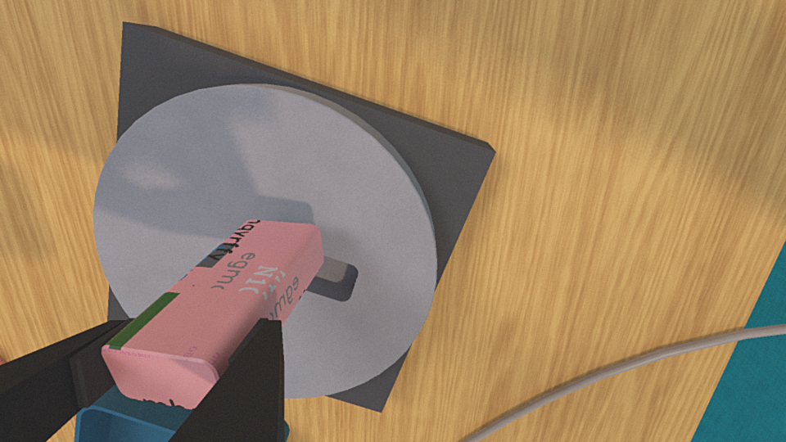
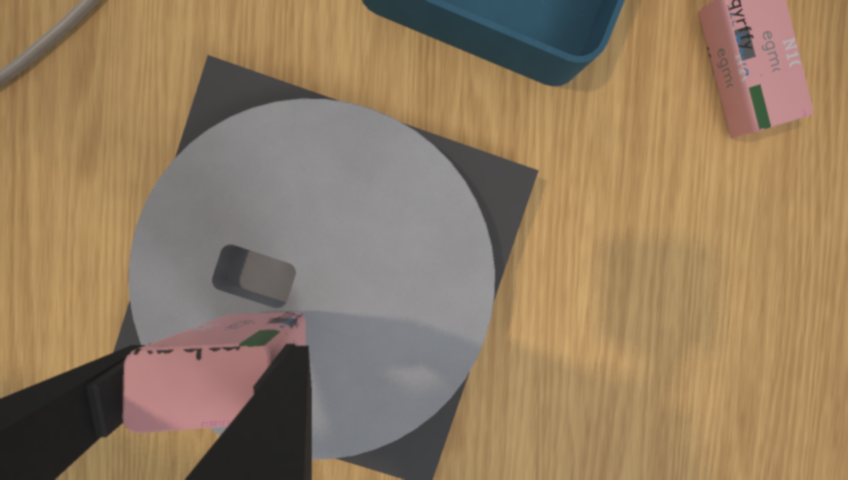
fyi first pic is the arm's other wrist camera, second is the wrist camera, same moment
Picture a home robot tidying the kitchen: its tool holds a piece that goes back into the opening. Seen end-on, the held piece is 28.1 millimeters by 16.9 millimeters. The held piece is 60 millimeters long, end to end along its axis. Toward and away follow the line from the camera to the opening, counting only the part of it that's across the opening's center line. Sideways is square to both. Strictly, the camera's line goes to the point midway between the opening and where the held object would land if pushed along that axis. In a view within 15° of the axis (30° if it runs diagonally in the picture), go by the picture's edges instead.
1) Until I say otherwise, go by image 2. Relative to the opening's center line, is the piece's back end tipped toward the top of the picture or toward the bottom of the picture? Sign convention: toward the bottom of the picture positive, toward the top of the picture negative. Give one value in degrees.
-1
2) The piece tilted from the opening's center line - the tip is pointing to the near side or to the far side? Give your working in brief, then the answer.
If it were straight, the piece would be seen about 24° from end-on
It's seen about 15° from end-on
Its back end leans 24 - 15 = 9° to the near side, so its tip points to the far side
Answer: Far side
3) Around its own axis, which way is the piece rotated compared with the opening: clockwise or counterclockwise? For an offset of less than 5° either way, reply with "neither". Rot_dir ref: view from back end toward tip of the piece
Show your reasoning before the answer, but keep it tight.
Across its tip, its midline runs from (263, 359) to (264, 314)
Matched to the opening, that would run from (256, 359) to (271, 315)
So it's rolled about 19° counterclockwise
Answer: Counterclockwise
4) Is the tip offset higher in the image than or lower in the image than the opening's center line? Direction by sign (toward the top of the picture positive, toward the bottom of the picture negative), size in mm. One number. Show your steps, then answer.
Tip at (264, 337), opening at (254, 276)
Gap along the axis ≈ 12.2 mm
Pushed straight in, it lands at (275, 328)
Its miss has a component of 55.8 px toward the bottom of the picture
Scale that way ≈ 2.65 px/mm
Offset = 55.8 / 2.65 = 21.1 mm
Answer: -21.1
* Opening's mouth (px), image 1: (319, 275)
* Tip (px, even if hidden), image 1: (285, 242)
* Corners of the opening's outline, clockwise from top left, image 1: (289, 244), (360, 267), (348, 304), (279, 282)
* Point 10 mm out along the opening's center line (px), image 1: (313, 288)
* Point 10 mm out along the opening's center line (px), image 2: (243, 280)
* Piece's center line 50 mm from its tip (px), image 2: (215, 374)
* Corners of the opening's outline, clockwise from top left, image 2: (223, 241), (298, 266), (283, 311), (209, 286)
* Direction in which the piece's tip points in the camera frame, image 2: [-0.17, 0.06, 0.98]
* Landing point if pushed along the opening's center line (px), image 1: (295, 228)
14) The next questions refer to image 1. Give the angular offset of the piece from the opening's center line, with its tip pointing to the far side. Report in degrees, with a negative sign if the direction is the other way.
-9
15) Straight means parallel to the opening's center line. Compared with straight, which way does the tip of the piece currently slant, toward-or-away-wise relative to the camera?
Toward the camera
